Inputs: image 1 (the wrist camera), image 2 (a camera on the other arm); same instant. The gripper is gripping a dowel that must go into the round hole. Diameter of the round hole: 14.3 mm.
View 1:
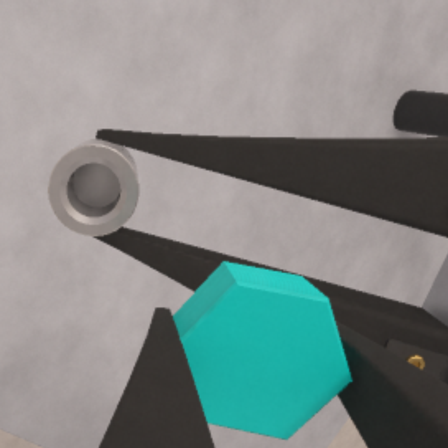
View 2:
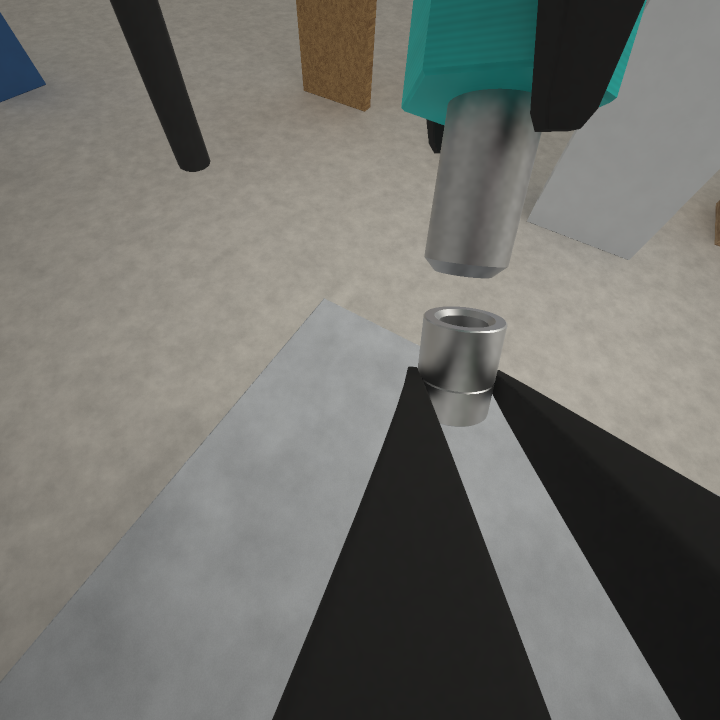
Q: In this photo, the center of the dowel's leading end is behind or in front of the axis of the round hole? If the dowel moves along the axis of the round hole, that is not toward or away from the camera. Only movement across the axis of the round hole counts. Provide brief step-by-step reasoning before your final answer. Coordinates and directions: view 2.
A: Tip at (462,273), round hole at (464,317)
Gap along the axis ≈ 19.6 mm
Pushed straight in, it lands at (446,376)
Its miss has a component of 57.9 px toward the viewer
Scale that way ≈ 1.45 px/mm
Offset = 57.9 / 1.45 = 39.9 mm
=> In front
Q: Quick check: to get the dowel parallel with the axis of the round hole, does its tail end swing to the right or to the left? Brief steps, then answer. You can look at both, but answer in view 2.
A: Tip at (462,273)
30 mm back along its center line: (507,49)
If it were straight, that would be at (498,42)
The difference has a component of 10.2 px to the right
At about 8.0 px/mm, that's 10.2 / 8.0 = 1.3 mm
Its tail end leans asin(1.3 / 30) = 2° that way, so its tip points to the left
=> Left
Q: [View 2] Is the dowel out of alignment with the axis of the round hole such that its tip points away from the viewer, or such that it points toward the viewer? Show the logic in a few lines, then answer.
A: If it were straight, the dowel would be seen about 80° from end-on
It's seen about 84° from end-on
Its tail end leans 84 - 80 = 4° away from the viewer, so its tip points toward the viewer
=> Toward
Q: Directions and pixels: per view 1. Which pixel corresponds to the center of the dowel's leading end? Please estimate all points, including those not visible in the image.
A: (229,299)
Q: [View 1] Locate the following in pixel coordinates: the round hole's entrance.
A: (93,191)
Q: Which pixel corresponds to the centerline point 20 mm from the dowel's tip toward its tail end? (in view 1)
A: (243,325)
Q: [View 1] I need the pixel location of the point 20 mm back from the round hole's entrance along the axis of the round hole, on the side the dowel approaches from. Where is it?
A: (87,204)
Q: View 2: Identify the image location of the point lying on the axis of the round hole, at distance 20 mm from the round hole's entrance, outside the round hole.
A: (476,247)
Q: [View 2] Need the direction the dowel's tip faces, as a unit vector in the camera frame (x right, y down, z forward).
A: [-0.09, 0.93, 0.36]
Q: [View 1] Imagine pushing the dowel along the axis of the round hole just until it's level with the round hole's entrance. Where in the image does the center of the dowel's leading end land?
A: (217,275)
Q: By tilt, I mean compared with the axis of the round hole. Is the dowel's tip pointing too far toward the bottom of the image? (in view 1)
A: Yes
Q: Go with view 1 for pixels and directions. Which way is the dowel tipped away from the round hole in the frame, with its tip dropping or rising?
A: dropping
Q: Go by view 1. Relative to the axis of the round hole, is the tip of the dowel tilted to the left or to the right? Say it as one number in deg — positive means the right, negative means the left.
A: 2
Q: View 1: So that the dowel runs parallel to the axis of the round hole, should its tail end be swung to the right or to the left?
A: Right
